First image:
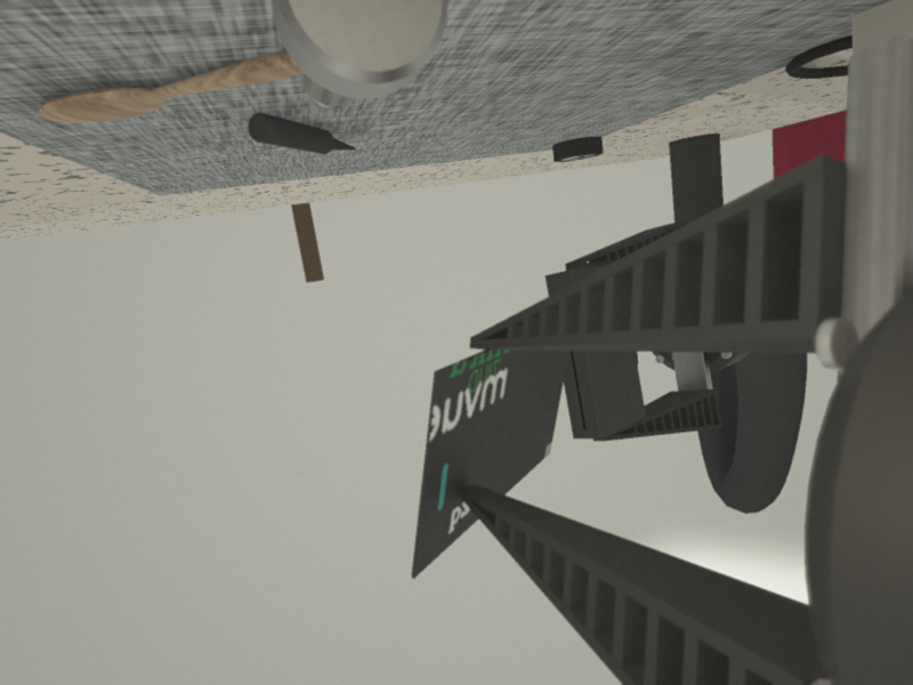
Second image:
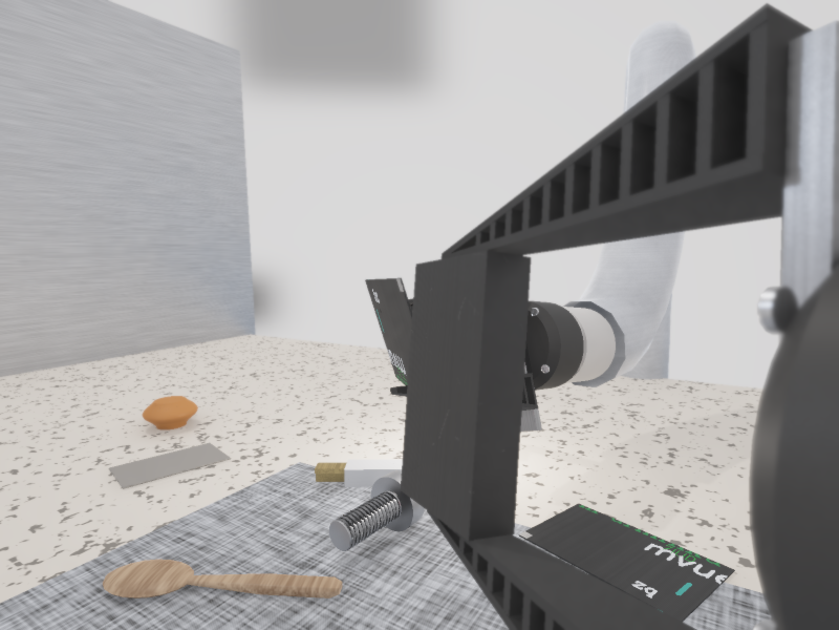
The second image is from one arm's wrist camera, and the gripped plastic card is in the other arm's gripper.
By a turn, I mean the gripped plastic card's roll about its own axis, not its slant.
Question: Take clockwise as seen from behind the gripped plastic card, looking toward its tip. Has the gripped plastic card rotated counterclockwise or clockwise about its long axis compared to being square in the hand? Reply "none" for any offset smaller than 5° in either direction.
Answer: Clockwise
